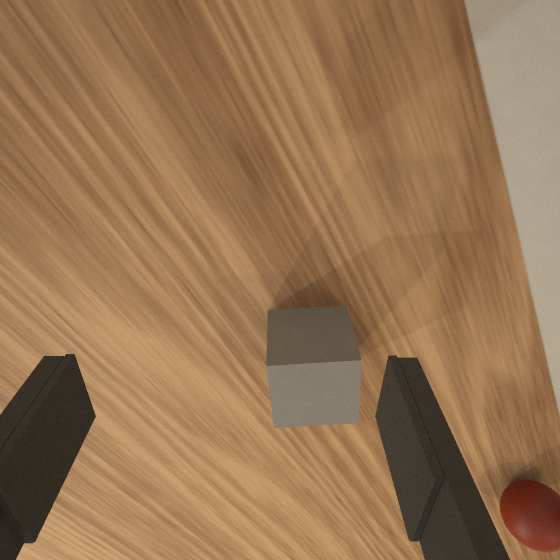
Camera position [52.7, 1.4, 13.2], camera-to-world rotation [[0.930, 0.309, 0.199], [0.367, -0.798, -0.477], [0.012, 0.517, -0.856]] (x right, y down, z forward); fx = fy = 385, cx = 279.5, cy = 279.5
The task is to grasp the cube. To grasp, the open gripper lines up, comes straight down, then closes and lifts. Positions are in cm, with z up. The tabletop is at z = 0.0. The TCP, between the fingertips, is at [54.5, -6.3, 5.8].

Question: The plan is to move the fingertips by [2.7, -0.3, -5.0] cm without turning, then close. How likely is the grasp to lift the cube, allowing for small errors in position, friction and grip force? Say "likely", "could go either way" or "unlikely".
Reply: likely

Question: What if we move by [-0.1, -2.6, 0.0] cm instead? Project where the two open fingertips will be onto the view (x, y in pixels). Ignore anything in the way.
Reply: [73, 444] and [335, 444]

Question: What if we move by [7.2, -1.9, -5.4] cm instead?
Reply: [297, 363] and [471, 363]
